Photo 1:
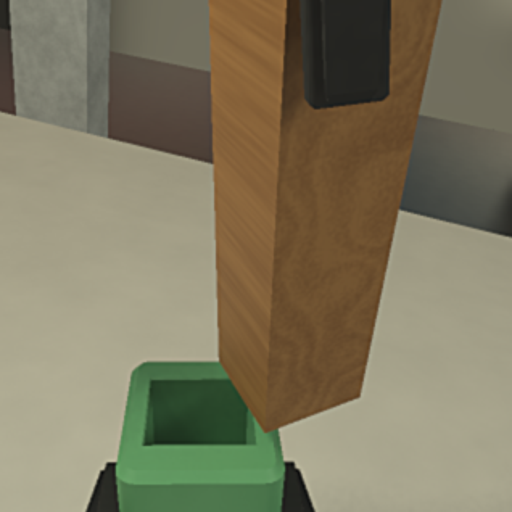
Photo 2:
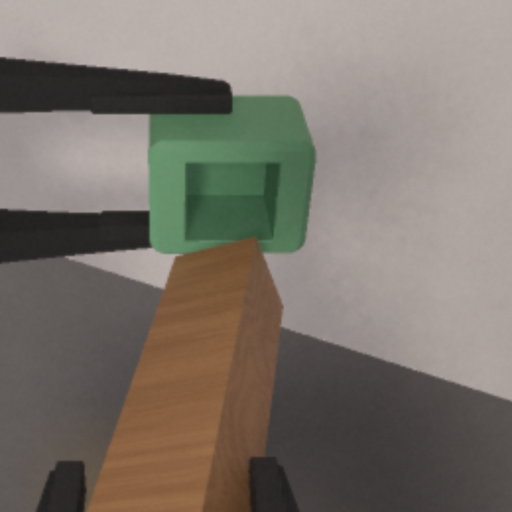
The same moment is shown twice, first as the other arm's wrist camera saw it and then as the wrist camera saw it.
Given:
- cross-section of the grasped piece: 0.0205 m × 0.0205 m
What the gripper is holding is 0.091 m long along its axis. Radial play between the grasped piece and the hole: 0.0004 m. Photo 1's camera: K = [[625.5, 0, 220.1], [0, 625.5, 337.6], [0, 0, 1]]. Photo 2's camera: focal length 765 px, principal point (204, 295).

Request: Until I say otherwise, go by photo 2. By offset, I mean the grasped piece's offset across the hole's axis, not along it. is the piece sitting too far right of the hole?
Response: no
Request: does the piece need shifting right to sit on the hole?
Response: yes
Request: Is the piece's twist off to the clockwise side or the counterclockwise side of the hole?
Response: counterclockwise
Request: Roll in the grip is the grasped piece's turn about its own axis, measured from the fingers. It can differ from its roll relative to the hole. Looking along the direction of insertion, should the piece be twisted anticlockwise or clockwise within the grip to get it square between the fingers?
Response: clockwise
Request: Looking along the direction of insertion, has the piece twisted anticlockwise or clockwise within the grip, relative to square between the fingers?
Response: anticlockwise
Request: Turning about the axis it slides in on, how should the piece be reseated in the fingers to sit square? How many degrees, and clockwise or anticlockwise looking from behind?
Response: 22 degrees clockwise
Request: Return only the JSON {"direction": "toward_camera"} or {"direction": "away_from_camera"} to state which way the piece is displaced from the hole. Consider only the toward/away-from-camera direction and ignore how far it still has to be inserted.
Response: {"direction": "away_from_camera"}
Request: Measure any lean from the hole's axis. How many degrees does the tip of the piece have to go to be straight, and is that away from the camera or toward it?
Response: 4°, toward the camera
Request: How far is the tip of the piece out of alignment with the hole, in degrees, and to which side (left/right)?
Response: 11 degrees, right
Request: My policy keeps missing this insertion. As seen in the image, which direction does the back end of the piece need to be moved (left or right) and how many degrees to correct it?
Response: Right, 11 degrees
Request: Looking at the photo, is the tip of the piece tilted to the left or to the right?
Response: To the right.
